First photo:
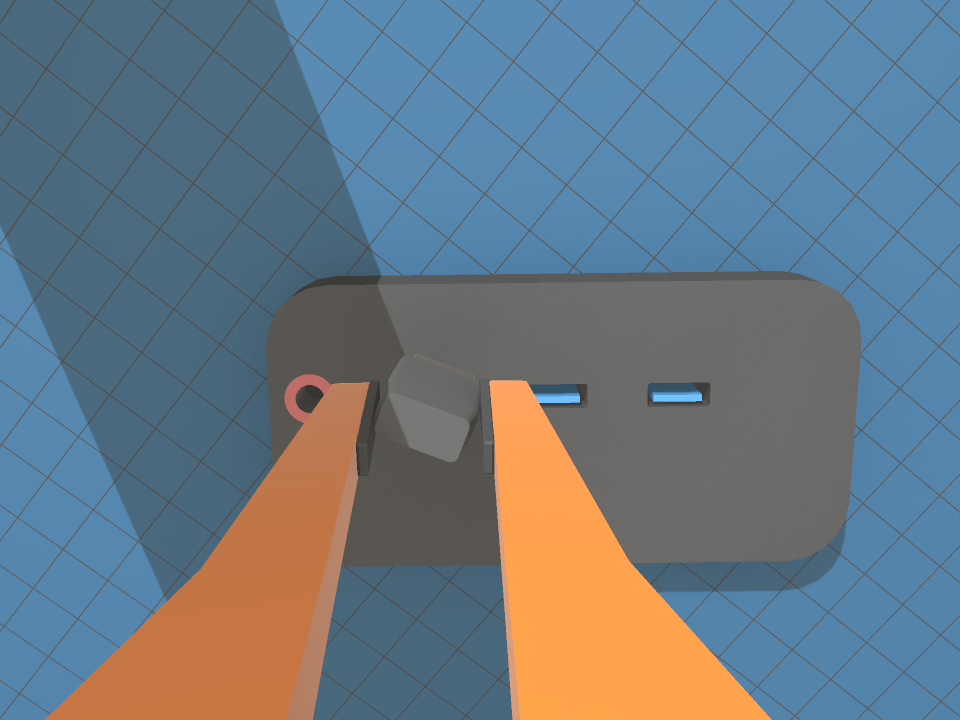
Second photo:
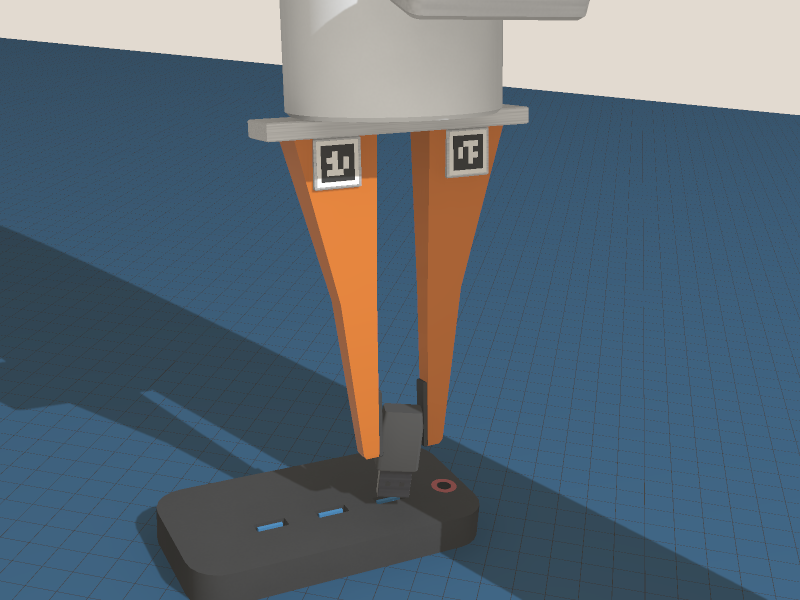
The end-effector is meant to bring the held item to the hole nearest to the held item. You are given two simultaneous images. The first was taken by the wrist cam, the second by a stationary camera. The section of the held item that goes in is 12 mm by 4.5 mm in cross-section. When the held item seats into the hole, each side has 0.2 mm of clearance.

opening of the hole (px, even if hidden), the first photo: (433, 397)
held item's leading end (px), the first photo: (442, 374)
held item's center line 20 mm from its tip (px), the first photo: (432, 401)
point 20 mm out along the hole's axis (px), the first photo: (428, 426)
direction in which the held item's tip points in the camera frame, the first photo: [0.05, -0.21, 0.98]
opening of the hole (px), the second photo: (389, 497)
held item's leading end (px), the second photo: (392, 494)
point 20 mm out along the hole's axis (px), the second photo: (392, 452)
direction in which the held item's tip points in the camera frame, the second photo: [-0.11, 0.93, 0.34]
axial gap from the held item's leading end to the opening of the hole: 5.5 mm
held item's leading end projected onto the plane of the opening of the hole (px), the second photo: (391, 506)
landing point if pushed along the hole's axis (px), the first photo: (443, 368)

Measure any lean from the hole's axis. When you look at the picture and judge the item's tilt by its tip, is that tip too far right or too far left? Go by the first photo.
The tip is too far right.

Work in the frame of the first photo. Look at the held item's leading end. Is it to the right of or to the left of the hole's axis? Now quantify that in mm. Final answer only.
2.0 mm right

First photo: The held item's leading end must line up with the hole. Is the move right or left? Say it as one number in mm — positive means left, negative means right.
2.0

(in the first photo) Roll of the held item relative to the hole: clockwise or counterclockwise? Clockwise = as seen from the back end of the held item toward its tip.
clockwise

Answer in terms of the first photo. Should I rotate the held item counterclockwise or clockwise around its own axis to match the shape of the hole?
counterclockwise

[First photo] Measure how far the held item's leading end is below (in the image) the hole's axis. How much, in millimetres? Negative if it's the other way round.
-6.0

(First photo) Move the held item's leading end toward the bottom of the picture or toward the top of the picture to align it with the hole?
down

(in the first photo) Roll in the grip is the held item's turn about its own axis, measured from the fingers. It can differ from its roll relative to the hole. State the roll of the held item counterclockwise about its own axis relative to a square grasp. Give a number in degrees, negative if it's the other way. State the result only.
-21.4

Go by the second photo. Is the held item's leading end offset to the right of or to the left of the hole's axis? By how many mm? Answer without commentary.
1.1 mm right

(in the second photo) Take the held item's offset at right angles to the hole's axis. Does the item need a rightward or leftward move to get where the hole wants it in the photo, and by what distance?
Leftward, 1.1 mm
